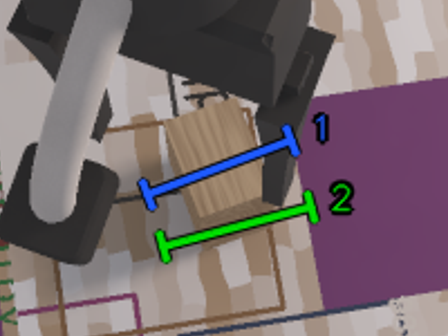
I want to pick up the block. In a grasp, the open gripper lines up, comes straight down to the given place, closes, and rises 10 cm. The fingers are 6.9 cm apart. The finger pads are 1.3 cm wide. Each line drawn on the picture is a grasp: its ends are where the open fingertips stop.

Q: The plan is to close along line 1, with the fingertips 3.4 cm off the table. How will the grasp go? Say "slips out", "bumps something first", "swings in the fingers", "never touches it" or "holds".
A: holds
